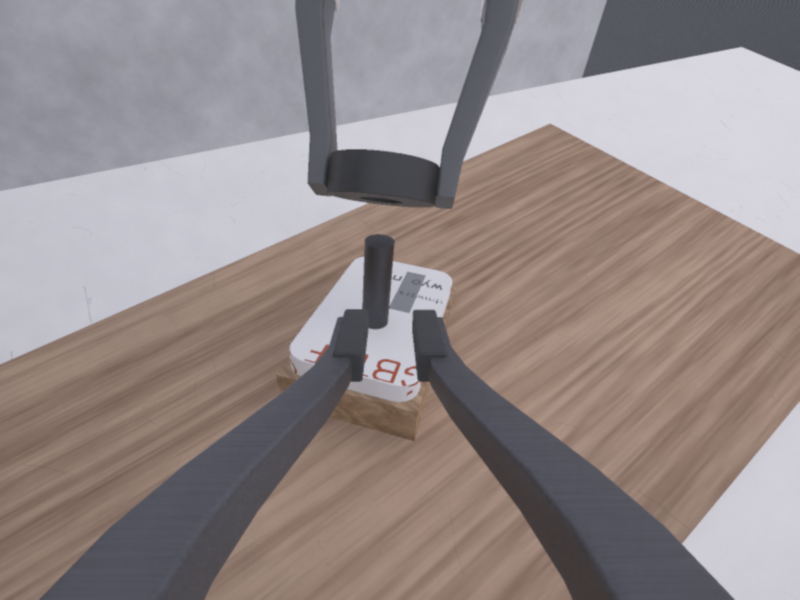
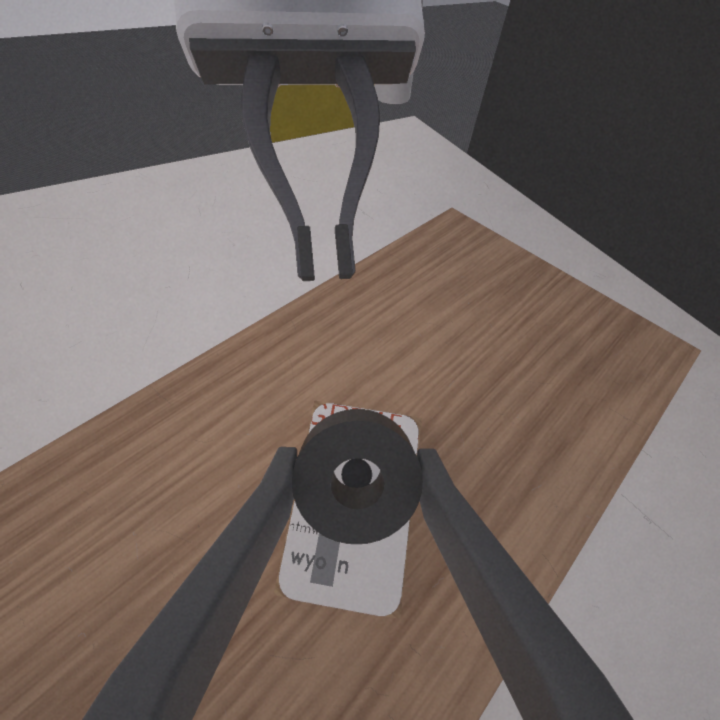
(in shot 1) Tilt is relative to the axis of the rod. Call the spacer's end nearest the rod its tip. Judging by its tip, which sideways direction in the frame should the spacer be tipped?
Right
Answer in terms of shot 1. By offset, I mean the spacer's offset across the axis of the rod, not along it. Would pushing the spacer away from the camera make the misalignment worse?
No
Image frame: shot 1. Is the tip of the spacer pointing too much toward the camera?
Yes
